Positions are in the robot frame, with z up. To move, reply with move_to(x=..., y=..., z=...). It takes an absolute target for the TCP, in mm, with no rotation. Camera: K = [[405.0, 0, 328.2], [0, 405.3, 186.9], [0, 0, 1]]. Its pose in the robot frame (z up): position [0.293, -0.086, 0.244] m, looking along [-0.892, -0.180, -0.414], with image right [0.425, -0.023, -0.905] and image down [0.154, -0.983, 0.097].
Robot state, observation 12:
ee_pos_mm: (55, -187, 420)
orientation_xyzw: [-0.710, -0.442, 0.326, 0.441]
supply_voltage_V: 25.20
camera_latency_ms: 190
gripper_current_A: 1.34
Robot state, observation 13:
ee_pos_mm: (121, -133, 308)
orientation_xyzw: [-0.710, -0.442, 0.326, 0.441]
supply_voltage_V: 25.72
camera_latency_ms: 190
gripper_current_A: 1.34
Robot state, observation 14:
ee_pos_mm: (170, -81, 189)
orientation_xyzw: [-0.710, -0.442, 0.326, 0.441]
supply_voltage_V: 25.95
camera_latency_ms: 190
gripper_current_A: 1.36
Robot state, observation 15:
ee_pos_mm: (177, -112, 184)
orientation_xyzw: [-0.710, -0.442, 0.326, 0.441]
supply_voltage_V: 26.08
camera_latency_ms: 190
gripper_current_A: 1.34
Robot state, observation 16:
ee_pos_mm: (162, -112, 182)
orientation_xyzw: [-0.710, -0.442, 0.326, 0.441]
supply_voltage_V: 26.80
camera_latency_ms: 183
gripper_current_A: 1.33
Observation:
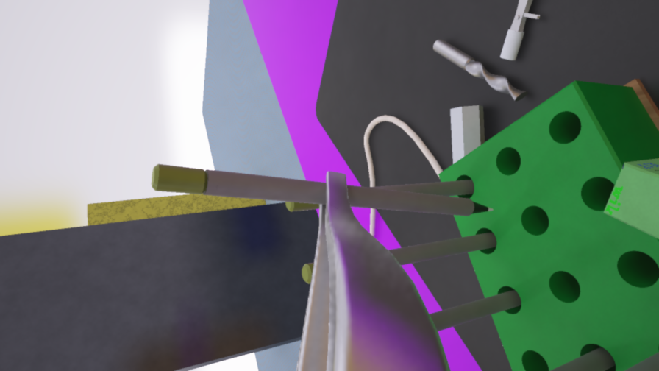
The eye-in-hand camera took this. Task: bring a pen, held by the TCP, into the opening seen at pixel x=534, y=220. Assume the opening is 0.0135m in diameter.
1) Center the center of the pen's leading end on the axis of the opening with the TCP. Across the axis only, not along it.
move_to(x=173, y=-116, z=181)
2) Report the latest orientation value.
[-0.710, -0.442, 0.326, 0.441]
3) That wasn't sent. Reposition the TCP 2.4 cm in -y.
move_to(x=162, y=-136, z=182)
